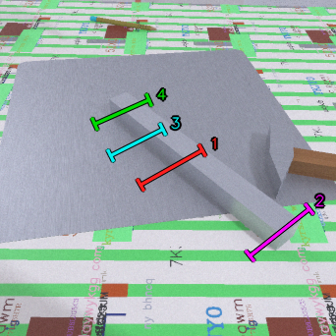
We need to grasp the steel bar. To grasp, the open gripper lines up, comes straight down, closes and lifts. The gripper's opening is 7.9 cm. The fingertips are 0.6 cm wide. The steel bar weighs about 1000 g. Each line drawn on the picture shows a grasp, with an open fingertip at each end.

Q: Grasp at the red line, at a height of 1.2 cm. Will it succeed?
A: Yes
